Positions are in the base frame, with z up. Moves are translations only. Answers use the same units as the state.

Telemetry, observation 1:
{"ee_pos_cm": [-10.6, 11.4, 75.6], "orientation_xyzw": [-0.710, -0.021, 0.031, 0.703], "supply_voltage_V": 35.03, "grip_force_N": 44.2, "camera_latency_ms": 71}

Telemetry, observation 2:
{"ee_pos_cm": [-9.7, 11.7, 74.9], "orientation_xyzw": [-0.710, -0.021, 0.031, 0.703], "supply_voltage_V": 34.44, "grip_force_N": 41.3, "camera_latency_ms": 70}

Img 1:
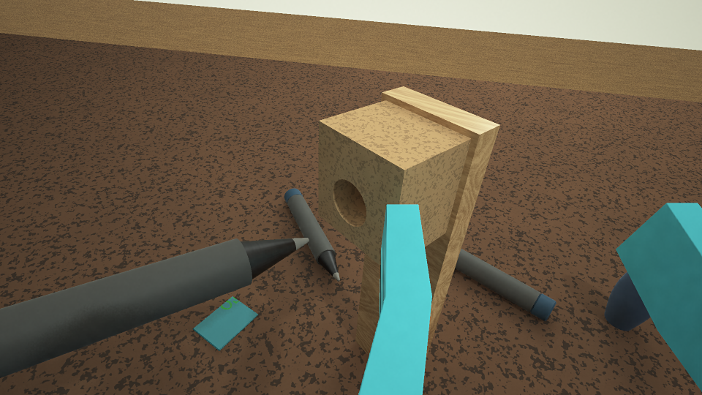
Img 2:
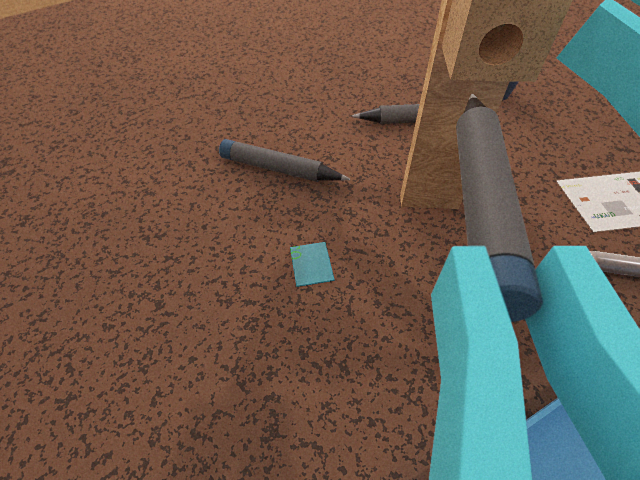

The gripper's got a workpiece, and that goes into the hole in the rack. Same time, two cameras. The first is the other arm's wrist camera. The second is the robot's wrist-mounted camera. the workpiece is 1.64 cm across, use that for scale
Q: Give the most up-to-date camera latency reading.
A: 70 ms
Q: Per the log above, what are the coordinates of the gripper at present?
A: [-9.7, 11.7, 74.9]
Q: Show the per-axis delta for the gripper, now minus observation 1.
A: [0.9, 0.3, -0.7]
